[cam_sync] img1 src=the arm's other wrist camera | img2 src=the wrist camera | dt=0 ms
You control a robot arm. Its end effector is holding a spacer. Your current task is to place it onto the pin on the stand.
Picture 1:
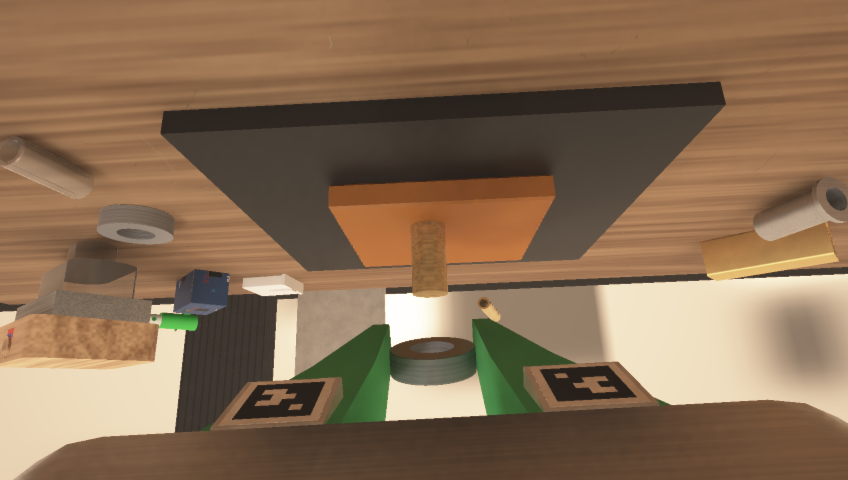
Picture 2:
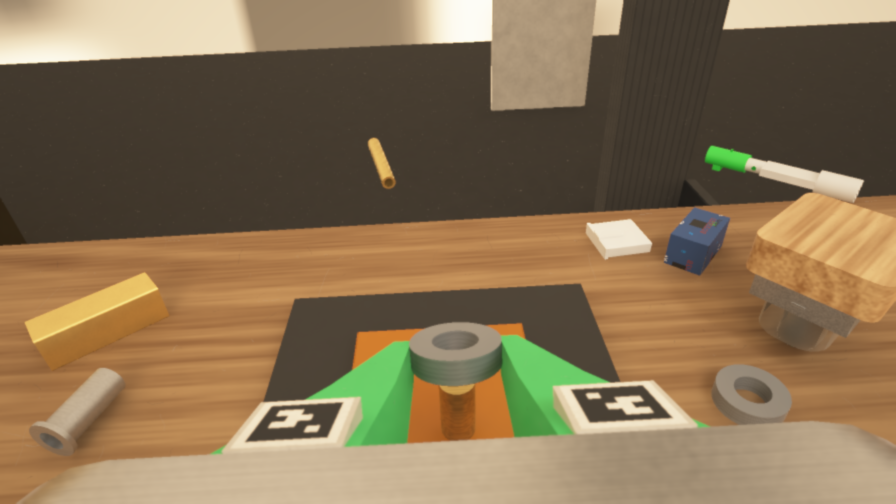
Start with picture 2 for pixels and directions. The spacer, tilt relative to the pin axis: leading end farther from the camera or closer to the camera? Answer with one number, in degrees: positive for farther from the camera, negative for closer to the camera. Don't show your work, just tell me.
-20
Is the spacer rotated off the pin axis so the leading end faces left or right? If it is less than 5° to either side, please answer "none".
none
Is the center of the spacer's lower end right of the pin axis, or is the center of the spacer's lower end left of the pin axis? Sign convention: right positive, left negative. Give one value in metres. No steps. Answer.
0.000
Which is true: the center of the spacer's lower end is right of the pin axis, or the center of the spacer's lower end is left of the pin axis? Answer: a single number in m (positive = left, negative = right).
0.000
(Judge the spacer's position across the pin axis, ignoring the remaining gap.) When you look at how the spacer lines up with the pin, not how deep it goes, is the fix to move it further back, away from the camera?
Yes
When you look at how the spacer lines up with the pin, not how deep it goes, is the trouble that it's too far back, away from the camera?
No
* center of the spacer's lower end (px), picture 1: [432, 347]
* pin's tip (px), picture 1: [430, 294]
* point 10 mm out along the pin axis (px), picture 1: [431, 321]
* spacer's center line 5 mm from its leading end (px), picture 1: [433, 362]
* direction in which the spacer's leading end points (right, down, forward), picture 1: [-0.06, -1.00, -0.04]
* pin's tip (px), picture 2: [456, 380]
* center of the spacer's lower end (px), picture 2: [456, 364]
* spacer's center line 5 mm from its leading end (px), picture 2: [455, 349]
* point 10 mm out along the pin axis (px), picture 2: [456, 359]
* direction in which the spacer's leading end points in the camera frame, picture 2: [0.06, 0.97, 0.25]
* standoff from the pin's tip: 0.020 m
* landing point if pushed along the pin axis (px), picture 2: [458, 406]
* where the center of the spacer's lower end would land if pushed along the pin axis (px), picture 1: [429, 287]
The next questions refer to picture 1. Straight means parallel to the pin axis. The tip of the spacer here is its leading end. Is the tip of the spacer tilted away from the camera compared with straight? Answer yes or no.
no
